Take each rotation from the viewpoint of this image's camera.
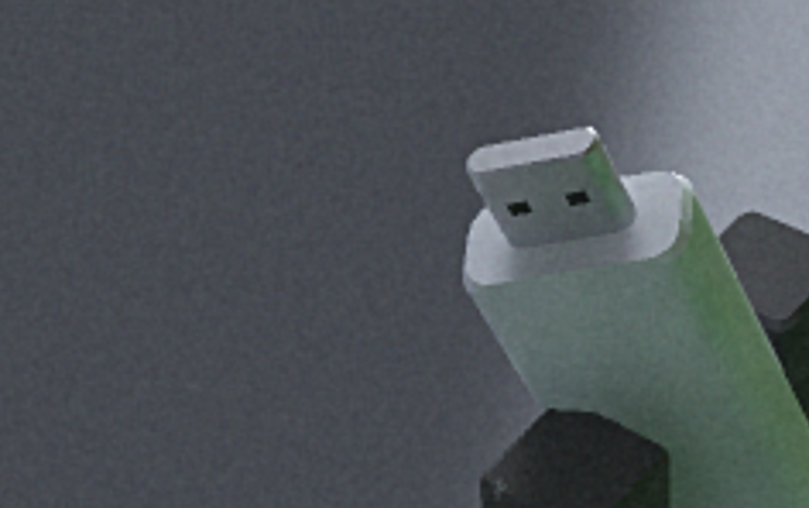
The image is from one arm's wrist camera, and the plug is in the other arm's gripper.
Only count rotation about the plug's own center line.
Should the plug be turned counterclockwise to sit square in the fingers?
no
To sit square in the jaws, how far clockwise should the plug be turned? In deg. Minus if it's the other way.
27.0
